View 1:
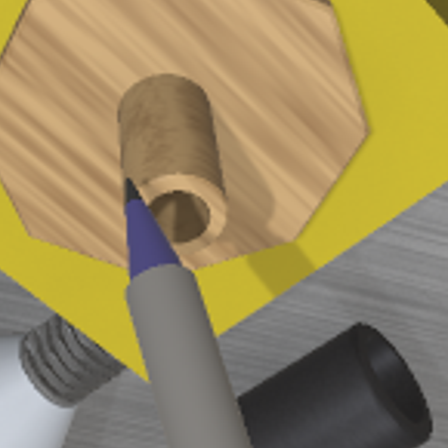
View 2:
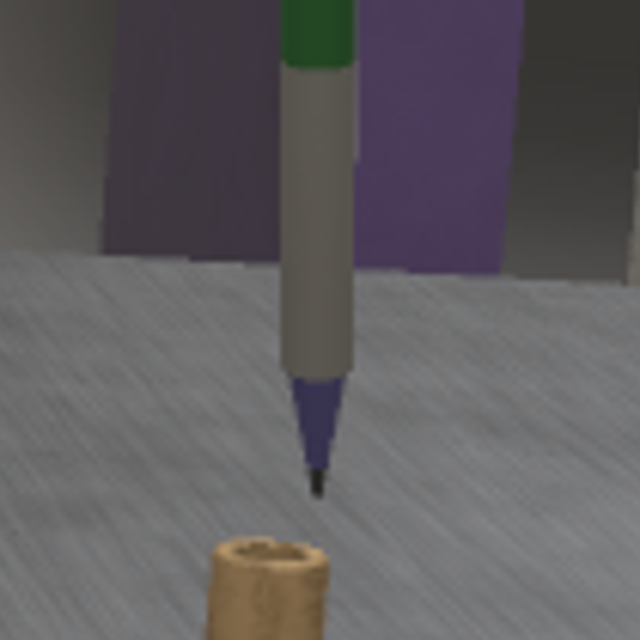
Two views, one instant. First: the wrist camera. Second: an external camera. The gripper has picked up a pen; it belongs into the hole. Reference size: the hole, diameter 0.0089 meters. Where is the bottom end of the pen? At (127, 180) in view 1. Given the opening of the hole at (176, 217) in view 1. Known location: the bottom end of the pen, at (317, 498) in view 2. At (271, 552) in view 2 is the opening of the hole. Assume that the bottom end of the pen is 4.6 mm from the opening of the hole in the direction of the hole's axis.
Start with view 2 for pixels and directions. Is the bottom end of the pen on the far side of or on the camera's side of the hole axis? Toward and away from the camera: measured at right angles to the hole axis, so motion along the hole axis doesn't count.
Far side

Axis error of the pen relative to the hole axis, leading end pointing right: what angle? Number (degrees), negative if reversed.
4.3

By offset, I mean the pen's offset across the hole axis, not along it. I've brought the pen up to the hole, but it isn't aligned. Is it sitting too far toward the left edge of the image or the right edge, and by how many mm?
The right edge, 5 mm

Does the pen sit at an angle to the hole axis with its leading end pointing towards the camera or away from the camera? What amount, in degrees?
14.8 degrees away

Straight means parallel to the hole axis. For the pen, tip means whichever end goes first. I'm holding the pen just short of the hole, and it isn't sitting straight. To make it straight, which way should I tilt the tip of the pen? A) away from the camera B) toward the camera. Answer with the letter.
B
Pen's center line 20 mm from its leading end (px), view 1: (166, 307)
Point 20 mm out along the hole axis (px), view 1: (189, 320)
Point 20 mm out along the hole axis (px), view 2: (285, 381)
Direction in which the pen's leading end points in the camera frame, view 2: [-0.06, 0.89, 0.46]
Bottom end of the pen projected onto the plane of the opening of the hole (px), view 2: (314, 536)
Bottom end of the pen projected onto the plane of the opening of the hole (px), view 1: (126, 159)

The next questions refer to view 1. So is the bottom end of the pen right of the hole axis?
No

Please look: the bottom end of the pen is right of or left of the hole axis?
Left
